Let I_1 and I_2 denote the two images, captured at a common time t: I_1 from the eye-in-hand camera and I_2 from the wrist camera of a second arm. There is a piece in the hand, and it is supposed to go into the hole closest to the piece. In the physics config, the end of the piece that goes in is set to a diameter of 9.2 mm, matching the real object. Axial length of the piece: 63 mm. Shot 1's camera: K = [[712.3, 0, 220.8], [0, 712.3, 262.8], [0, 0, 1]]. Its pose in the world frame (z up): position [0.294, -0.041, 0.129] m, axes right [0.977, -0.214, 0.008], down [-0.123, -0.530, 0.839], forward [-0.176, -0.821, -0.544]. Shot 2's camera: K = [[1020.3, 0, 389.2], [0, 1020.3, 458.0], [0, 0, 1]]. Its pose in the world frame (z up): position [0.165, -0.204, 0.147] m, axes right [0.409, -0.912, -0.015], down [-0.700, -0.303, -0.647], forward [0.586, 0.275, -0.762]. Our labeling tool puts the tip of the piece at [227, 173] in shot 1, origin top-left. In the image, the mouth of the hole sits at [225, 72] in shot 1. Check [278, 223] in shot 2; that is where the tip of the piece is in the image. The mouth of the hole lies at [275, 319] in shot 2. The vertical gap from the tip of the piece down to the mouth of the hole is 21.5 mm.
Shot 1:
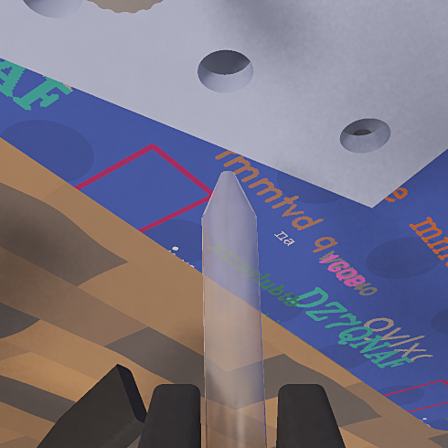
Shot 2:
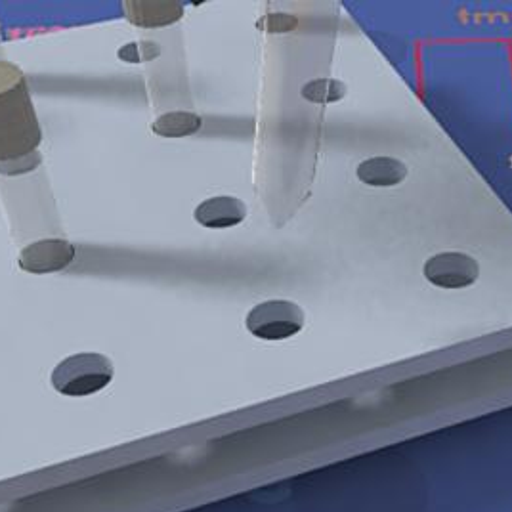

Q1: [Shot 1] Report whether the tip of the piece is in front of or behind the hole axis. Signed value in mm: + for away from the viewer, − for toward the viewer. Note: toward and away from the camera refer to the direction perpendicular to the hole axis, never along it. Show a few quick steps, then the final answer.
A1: Shot 1: tip at [227, 173], hole at [225, 72]
Shot 2: tip at [278, 223], hole at [275, 319]
Let g be the gap along the axis, d the offset away from shot 1's camera, and s the offset to the right in shot 1
s ≈ 0.1 mm
In shot 1 it looks 16.9 mm out along the axis: 0.67 g + 0.74 d = 16.9
In shot 2 it looks 14.6 mm out along the axis: 0.75 g - 0.47 d + 0.47 s = 14.6
Solving: g = 21.5 mm, d = 3.4 mm
Final answer: 3.4
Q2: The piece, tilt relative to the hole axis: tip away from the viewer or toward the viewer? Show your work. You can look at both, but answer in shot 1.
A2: Tip at [227, 173]
30 mm back along its center line: [233, 344]
If it were straight, that would be at [230, 329]
The difference has a component of 19.9 px away from the viewer
At about 2.98 px/mm, that's 19.9 / 2.98 = 6.7 mm
Its back end leans asin(6.7 / 30) = 13° that way, so its tip points toward the viewer
Final answer: toward
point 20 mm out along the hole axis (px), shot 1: [226, 154]
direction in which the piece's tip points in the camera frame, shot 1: [-0.03, -0.94, 0.34]
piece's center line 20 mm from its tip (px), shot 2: [290, 118]
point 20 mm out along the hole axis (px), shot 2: [262, 224]
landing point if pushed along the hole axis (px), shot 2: [290, 326]
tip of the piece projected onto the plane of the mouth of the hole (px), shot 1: [226, 85]
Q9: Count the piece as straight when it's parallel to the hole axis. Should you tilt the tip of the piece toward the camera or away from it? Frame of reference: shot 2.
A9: toward
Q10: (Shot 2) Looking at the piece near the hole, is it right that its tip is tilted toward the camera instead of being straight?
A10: No
